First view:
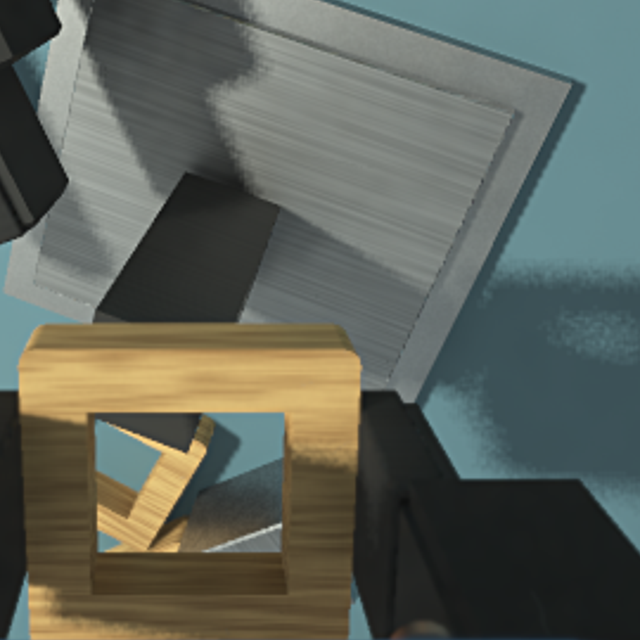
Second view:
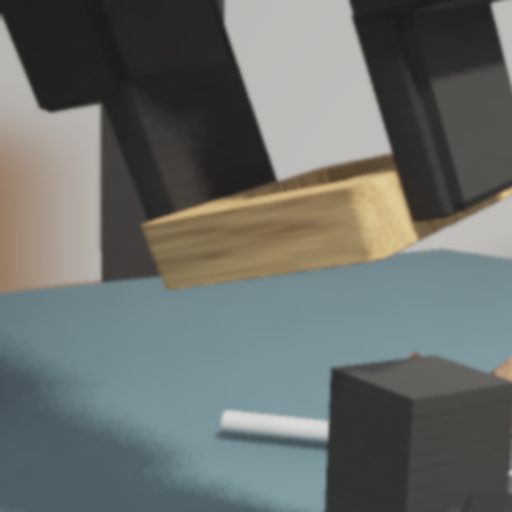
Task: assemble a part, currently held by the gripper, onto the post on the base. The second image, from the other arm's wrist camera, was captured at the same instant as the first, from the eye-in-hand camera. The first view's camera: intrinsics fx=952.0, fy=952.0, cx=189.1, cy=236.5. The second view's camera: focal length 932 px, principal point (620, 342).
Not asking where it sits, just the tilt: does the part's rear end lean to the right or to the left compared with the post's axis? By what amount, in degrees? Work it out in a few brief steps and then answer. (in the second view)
Leading end at (355, 236)
10 mm back along its center line: (336, 177)
If it were straight, that would be at (358, 175)
The difference has a component of 21.9 px to the left
At about 6.46 px/mm, that's 21.9 / 6.46 = 3.4 mm
Its rear end leans asin(3.4 / 10) = 20° that way, so its leading end points to the right
Answer: left, 20°

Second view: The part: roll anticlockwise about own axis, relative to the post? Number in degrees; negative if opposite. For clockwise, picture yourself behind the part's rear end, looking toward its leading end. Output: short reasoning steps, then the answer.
Across its leading end, its midline runs from (259, 252) to (464, 219)
Matched to the post, that would run from (287, 241) to (437, 231)
So it's rolled about 17° anticlockwise
Answer: 17

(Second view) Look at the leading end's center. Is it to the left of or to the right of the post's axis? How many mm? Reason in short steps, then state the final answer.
Leading end at (355, 236), post at (424, 374)
Gap along the axis ≈ 21.2 mm
Pushed straight on, it lands at (349, 362)
Its miss has a component of 75.9 px to the left
Scale that way ≈ 6.16 px/mm
Offset = 75.9 / 6.16 = 12.3 mm
Answer: left, 12.3 mm

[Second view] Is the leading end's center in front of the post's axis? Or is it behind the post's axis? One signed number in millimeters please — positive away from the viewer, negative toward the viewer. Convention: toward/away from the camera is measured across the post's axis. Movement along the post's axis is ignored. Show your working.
The second view: leading end at (355, 236), post at (424, 374)
The first view: leading end at (189, 468), post at (142, 384)
Let g be the gap along the axis, d the offset away from the second view's camera, and s the offset to the right in the second view
s ≈ -12.3 mm
In the second view it looks 21.9 mm out along the axis: 0.97 g + 0.24 d + 0.01 s = 21.9
In the first view it looks 11.3 mm across the axis (right is positive): 0.87 d - 0.49 s = 11.3
Solving: g = 21.2 mm, d = 6.1 mm
Answer: 6.1

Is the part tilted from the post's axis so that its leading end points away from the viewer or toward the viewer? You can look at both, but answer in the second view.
away
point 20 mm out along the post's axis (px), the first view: (103, 462)
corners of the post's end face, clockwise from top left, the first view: (95, 309), (221, 357), (187, 454), (70, 408)
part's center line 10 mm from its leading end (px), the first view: (189, 504)
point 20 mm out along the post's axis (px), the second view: (432, 254)
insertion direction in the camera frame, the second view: [-0.10, 0.98, 0.19]
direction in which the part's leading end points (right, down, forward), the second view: [0.22, 0.93, 0.30]
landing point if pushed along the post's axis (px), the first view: (222, 382)

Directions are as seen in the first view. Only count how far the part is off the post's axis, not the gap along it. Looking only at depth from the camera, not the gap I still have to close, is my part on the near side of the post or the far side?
It's on the near side.

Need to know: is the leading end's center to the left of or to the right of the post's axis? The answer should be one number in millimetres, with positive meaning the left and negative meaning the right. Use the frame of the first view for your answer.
-11.7

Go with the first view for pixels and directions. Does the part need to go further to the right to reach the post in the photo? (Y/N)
N
